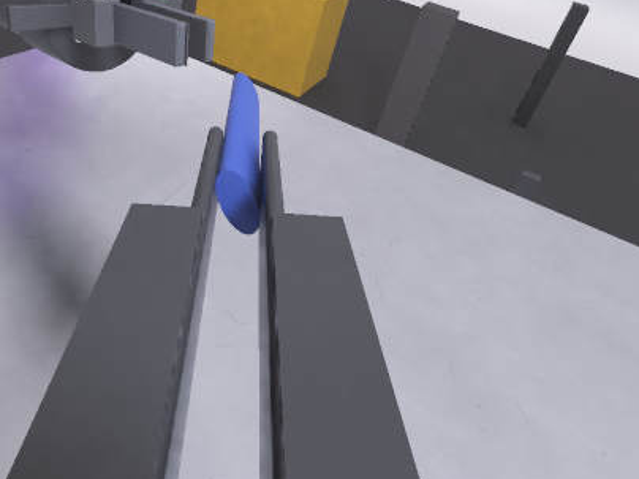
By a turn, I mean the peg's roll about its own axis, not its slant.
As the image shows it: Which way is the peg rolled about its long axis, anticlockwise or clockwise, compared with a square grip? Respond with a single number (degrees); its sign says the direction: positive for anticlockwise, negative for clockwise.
+25
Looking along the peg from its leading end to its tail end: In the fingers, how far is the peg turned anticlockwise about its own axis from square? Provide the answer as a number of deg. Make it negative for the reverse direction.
-25
